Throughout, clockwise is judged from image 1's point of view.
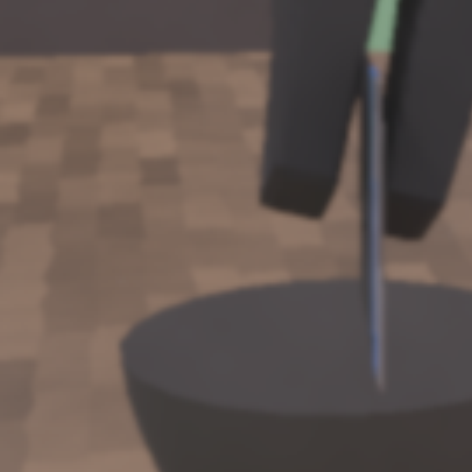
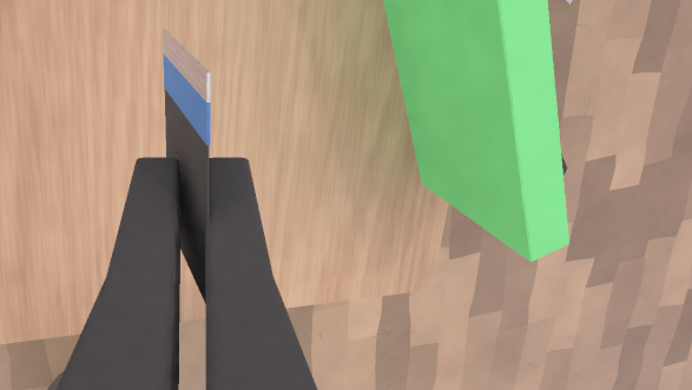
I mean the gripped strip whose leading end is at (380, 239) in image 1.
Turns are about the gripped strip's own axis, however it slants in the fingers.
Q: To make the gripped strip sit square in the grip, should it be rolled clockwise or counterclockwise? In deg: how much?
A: 15° clockwise
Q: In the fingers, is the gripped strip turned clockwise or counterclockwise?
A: Counterclockwise
